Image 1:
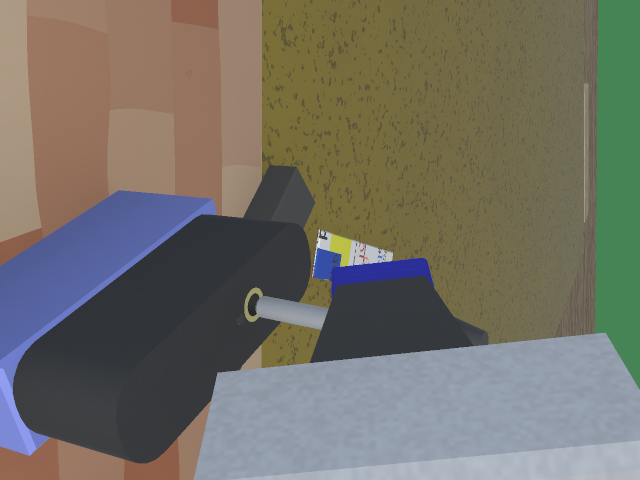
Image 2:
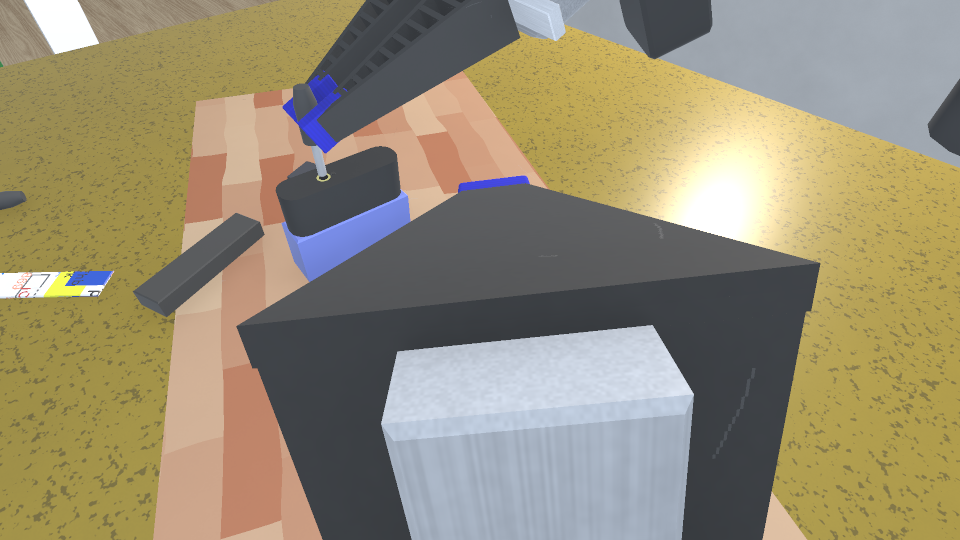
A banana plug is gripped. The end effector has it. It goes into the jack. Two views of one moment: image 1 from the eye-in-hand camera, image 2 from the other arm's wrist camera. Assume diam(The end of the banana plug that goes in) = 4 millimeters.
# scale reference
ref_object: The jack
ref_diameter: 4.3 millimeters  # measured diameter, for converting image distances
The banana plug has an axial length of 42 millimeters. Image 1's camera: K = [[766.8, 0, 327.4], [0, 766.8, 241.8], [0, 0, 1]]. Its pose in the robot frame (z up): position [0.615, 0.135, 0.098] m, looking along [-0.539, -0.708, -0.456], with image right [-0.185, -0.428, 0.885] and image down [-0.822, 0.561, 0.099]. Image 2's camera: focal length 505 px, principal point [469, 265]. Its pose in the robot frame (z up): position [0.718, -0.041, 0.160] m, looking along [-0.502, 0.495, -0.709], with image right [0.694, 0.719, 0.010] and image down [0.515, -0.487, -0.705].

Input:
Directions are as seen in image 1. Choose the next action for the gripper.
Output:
It's lined up and straight, so slide it straight in.

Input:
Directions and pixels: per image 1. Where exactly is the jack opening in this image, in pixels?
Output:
[253, 304]

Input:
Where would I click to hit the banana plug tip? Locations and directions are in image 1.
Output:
[259, 305]

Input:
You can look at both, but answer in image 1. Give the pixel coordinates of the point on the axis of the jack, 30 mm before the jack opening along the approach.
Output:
[403, 329]

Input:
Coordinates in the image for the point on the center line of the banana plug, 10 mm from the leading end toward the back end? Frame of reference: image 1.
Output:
[306, 315]

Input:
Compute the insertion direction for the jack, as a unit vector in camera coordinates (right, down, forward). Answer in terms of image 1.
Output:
[-0.88, -0.10, 0.46]

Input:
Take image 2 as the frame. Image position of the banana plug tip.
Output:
[322, 175]

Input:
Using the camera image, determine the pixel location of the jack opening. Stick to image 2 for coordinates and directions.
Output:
[323, 177]

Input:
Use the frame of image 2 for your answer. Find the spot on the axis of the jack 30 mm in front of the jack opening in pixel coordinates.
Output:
[309, 118]

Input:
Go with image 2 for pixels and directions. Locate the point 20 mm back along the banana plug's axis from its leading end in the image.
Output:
[313, 136]

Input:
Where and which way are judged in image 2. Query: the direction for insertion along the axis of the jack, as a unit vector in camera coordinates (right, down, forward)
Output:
[-0.01, 0.71, 0.71]

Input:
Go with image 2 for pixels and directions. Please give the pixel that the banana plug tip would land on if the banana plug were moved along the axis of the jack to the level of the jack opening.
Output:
[323, 177]

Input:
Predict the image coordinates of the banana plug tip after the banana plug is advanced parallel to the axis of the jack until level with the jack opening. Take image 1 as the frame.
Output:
[254, 305]

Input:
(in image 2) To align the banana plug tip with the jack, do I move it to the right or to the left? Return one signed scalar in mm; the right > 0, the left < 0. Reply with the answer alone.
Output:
0
